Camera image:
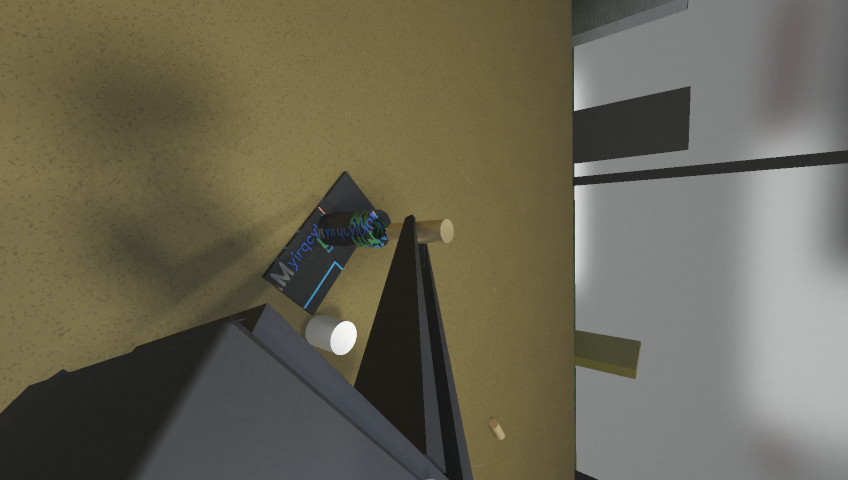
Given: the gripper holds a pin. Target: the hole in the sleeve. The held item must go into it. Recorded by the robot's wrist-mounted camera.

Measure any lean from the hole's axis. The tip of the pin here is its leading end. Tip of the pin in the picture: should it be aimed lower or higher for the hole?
higher

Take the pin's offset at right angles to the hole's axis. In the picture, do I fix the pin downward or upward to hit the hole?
Fix it upward in the picture.

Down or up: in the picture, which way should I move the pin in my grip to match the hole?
up

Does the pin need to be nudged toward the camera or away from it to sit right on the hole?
Toward it

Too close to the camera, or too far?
Too far.

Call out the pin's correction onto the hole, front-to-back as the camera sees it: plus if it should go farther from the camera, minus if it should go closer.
-1.8 mm
